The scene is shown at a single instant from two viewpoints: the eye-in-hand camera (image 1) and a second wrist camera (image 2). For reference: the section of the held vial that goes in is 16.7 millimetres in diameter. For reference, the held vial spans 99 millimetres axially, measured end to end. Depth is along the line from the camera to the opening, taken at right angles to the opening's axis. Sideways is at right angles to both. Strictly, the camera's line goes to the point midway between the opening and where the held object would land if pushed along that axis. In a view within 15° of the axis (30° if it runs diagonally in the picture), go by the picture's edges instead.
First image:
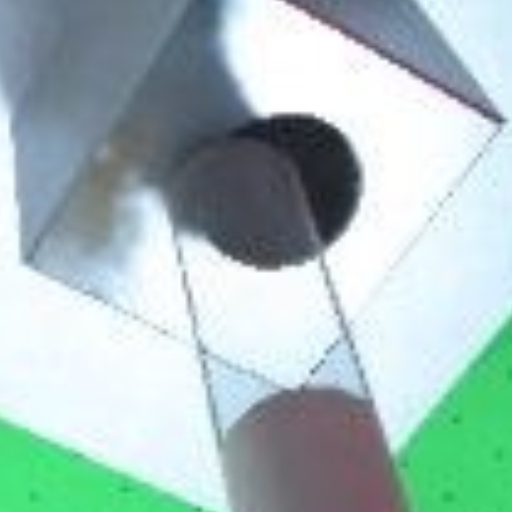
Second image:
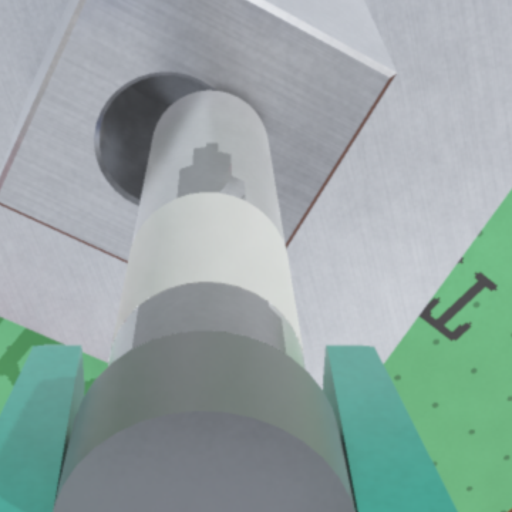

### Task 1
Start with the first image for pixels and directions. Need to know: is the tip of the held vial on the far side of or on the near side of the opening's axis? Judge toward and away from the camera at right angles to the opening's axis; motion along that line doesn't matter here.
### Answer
near side

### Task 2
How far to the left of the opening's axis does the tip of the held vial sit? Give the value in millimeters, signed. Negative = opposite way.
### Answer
6

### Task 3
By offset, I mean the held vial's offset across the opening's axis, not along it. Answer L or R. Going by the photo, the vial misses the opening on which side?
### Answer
L

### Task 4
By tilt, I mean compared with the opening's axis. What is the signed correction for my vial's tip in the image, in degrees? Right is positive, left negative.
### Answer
-2°

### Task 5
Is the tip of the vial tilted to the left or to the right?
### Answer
The tip is tilted to the right.

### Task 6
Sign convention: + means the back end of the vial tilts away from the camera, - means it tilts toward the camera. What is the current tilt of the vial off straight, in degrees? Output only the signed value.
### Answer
+7

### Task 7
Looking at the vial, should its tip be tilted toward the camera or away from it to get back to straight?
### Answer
away

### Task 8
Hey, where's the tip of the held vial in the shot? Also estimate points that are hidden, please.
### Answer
[232, 196]

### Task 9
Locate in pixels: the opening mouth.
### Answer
[280, 193]

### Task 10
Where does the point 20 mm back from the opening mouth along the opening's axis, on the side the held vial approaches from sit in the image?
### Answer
[309, 265]

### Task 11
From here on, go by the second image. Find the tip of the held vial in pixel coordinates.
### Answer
[210, 147]

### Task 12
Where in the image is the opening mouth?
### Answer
[167, 144]

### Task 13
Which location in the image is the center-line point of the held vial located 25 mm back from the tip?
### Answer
[209, 200]

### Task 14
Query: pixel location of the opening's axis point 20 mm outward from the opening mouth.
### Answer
[164, 202]

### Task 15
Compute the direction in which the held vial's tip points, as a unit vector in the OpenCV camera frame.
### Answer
[0.02, -0.46, 0.89]

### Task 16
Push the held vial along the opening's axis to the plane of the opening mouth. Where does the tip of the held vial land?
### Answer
[210, 145]

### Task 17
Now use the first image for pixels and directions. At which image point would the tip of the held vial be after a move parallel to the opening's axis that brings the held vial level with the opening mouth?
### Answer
[231, 192]

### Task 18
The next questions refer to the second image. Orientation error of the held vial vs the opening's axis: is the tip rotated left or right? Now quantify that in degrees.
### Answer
1 deg right
